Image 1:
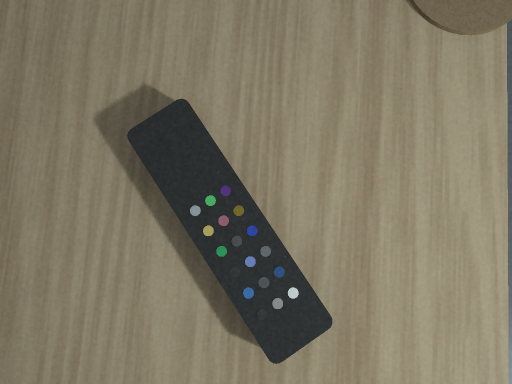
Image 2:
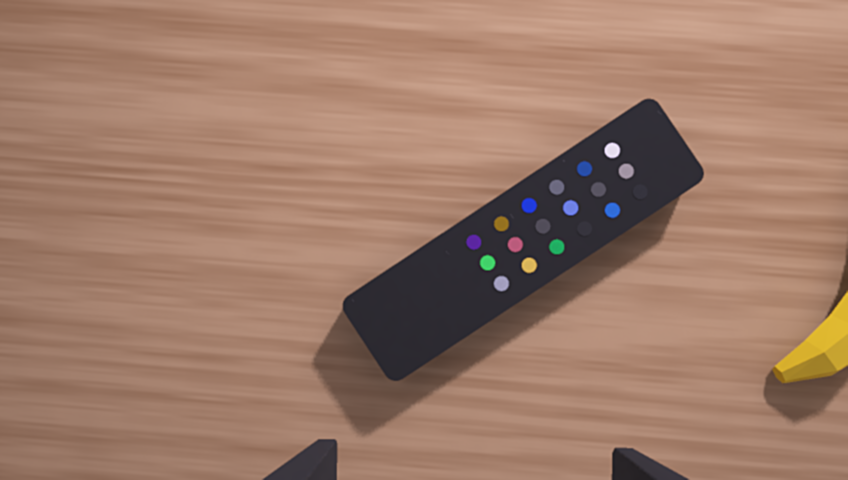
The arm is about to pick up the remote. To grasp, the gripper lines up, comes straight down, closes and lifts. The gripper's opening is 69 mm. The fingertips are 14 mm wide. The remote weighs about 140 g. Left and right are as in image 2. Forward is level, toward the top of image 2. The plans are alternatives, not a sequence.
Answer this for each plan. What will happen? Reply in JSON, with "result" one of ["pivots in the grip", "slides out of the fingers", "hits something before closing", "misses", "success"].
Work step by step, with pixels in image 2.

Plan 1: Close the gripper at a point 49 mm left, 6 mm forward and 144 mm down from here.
Open fingertips: (289, 346) and (427, 350)
Their height above the table: 12 mm
Way in: a finger hits the remote at (427, 362).
Answer: {"result": "hits something before closing"}

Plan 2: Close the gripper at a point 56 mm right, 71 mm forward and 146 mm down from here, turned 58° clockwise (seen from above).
Open fingertips: (533, 159) and (605, 277)
Their height above the table: 10 mm
Way in: clear.
The fingers overlap it by 9 mm from their tips.
Width at the pads: 47 mm
Once gripped, the pads press on it head-on.
Weight: about 140 g
Center of mass: (519, 240), 27 mm horizontally from the middle of where it's gripped
The pads can hold that.
Answer: {"result": "success"}

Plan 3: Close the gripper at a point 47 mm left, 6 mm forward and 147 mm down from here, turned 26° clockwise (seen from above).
Open fingertips: (302, 314) and (423, 379)
Their height above the table: 10 mm
Way in: clear.
The fingers overlap it by 10 mm from their tips.
They meet a corner or a slope.
That's too steep for friction to hold.
Answer: {"result": "slides out of the fingers"}

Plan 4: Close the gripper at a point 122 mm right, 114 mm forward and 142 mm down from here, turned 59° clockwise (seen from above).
Open fingertips: (670, 68) and (741, 190)
Their height above the table: 14 mm
Way in: clear.
Between the pads: nothing. They close 6 mm to the side of it.
Answer: {"result": "misses"}

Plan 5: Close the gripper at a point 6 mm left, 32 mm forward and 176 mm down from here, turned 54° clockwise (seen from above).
Open fingertips: (408, 240) and (479, 344)
Their height above the table: -19 mm
Way in: a finger hits the table at (473, 355).
Answer: {"result": "hits something before closing"}

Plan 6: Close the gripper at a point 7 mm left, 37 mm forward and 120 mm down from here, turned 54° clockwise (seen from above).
Open fingertips: (398, 226) and (484, 352)
Their height above the table: 37 mm
Way in: clear.
Between the pads: nothing. They close 17 mm short of it.
Answer: {"result": "misses"}
